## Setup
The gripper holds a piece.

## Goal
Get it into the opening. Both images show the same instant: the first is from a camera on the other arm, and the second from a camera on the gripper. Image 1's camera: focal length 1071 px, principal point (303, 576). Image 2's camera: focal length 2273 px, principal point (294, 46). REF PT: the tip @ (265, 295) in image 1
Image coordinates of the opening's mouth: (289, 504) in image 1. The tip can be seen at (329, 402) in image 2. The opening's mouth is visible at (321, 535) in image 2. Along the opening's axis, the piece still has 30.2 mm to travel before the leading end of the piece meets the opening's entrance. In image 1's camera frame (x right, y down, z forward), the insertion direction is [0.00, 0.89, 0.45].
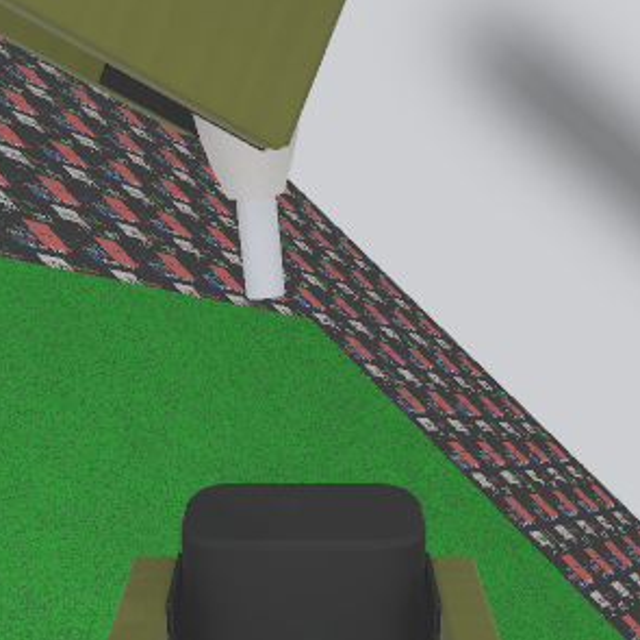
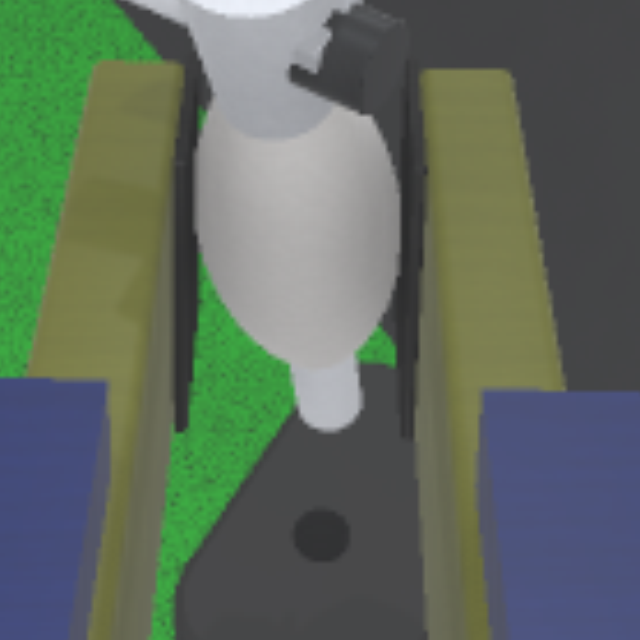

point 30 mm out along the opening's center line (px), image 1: (288, 294)
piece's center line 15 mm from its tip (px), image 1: (253, 173)
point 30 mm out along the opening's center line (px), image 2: (329, 365)
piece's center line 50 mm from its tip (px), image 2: (267, 30)
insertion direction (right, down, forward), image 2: [-0.01, 0.62, 0.78]
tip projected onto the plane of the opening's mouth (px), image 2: (321, 570)
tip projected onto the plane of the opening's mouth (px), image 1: (269, 508)
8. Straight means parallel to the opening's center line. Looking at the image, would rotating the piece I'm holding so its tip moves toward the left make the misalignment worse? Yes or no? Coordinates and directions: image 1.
No
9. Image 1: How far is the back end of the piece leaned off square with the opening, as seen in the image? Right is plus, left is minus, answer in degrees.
-5°
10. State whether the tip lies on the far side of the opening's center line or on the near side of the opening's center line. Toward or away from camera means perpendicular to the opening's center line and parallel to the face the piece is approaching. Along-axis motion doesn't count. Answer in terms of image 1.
near side
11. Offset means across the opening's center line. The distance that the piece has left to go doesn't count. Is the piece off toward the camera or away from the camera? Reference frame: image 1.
toward the camera
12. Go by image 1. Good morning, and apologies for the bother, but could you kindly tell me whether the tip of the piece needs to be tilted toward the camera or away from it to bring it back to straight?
Away
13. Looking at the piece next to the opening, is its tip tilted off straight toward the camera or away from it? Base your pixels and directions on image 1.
Its tip is tilted off toward the camera.
